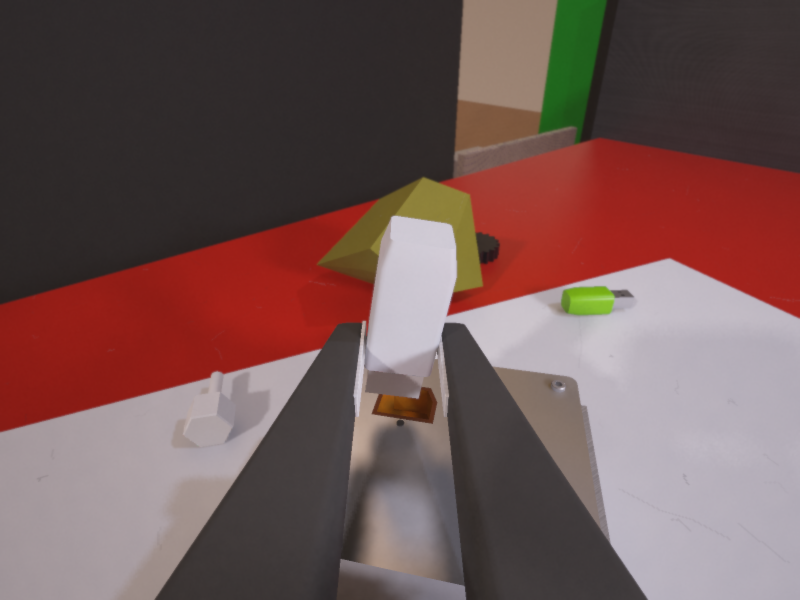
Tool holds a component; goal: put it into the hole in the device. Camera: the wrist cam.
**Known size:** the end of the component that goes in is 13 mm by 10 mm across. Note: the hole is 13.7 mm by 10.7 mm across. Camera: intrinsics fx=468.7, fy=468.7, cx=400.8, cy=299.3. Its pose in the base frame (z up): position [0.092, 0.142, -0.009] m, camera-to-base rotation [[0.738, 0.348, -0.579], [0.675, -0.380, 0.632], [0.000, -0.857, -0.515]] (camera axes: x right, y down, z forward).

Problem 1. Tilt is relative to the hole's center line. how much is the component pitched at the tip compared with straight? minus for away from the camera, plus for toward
-3°
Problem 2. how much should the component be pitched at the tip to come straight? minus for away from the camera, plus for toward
+3°
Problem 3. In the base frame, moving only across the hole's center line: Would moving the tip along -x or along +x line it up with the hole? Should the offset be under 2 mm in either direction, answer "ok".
ok
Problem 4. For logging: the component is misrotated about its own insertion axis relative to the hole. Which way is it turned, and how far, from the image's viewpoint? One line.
counterclockwise 12 degrees
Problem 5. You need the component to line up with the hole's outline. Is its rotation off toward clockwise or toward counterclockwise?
It's off toward counterclockwise.
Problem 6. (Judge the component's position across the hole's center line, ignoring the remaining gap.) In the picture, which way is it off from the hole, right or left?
left
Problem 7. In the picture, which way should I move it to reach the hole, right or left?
right
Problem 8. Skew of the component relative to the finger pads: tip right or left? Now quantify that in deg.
9° left
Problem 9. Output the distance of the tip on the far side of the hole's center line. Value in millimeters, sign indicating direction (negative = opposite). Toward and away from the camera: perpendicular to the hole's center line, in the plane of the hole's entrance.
-3.2
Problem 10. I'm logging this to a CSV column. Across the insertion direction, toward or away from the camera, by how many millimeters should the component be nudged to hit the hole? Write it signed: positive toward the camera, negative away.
-3.2
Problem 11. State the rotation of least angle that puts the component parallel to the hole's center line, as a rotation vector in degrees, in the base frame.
[4, -9, 0]
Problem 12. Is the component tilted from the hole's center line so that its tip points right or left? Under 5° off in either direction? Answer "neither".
left
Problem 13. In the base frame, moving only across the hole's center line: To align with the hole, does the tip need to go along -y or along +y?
+y
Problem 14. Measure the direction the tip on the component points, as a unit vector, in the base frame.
[-0.15, -0.07, -0.99]
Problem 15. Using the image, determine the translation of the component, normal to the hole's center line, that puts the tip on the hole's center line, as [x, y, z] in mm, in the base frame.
[0.6, 4.9, 0.0]
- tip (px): [392, 381]
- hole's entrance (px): [406, 401]
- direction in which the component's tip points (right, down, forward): [-0.16, 0.82, 0.55]
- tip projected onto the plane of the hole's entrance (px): [392, 410]
